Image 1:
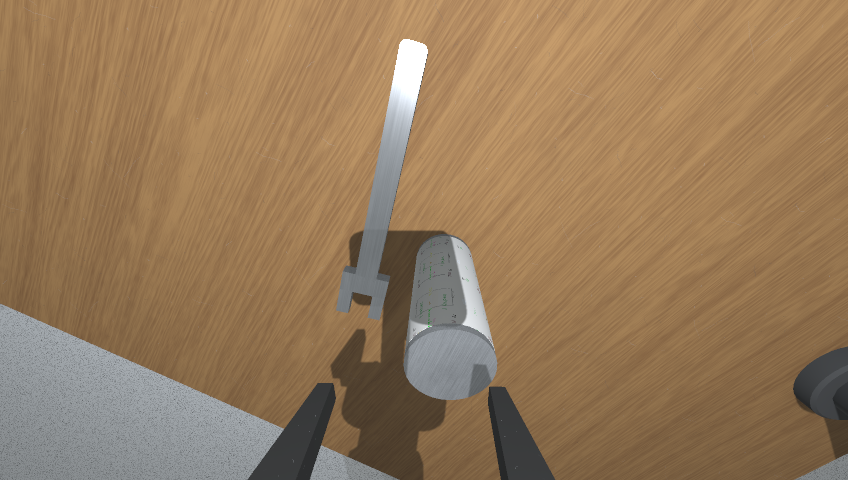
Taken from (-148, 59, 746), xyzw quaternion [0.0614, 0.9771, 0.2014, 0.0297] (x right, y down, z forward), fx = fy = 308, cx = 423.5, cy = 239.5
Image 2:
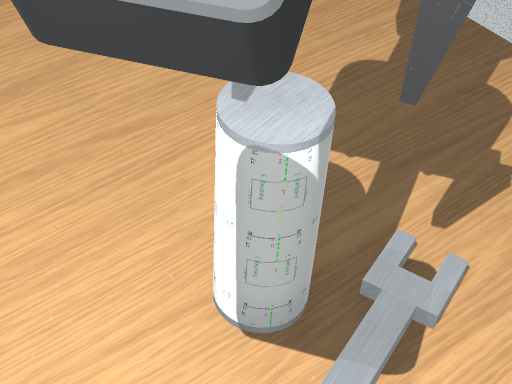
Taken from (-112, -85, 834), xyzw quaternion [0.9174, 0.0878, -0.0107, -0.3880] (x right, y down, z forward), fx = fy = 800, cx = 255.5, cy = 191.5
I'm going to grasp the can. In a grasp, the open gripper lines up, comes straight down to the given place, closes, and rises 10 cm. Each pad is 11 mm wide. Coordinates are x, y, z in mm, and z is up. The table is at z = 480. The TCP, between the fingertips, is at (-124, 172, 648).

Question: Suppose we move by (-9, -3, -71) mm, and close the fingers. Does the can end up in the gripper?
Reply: No.

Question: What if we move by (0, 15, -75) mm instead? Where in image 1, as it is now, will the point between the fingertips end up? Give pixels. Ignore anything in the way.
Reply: (422, 314)

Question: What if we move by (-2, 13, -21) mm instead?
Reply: (422, 374)

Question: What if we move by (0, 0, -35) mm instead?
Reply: (415, 337)

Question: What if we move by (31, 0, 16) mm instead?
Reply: (330, 431)

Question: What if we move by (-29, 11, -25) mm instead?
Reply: (473, 362)

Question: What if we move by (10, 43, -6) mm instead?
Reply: (404, 443)

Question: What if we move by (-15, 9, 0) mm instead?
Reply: (445, 403)

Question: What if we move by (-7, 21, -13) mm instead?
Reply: (433, 398)
